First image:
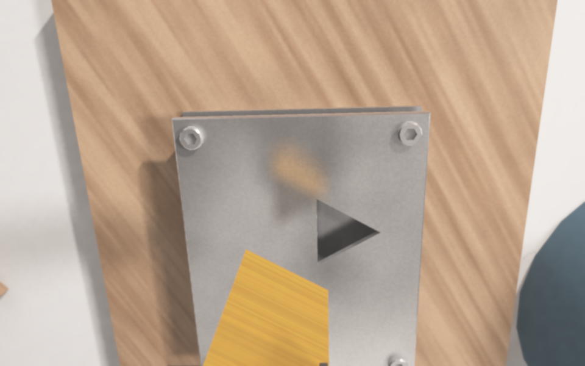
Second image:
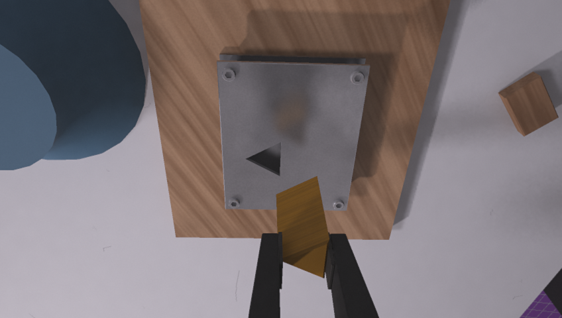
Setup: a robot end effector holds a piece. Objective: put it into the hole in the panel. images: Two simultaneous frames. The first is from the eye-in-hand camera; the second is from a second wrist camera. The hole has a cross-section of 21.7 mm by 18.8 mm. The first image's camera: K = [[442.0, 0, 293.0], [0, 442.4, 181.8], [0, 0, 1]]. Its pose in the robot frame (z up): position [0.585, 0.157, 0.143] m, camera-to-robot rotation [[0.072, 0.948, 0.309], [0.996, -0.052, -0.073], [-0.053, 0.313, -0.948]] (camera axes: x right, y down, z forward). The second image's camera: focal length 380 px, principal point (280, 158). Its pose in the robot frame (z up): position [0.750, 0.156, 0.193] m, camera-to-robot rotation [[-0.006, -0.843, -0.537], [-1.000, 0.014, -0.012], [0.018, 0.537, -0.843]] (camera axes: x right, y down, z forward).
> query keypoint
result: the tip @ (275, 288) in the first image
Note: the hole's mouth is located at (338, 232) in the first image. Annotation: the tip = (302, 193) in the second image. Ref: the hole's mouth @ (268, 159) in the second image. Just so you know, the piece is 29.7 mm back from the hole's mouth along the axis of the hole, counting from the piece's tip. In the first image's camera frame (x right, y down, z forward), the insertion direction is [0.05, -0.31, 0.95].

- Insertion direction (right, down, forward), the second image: [-0.02, -0.54, 0.84]
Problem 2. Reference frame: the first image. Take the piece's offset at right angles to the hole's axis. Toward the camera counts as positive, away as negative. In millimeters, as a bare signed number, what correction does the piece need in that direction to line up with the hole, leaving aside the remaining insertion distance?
1.2
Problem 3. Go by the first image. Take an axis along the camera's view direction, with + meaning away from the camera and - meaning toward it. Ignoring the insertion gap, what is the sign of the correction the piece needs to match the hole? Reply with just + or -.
-
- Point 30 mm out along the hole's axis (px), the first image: (343, 287)
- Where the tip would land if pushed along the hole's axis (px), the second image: (298, 159)
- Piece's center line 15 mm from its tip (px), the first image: (268, 328)
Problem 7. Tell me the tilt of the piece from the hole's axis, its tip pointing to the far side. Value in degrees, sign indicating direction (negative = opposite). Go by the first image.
0.0
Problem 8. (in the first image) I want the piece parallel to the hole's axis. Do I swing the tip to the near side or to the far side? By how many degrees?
0.0°
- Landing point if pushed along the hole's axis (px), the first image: (284, 234)
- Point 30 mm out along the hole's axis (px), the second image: (268, 193)
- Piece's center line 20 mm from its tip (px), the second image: (305, 222)
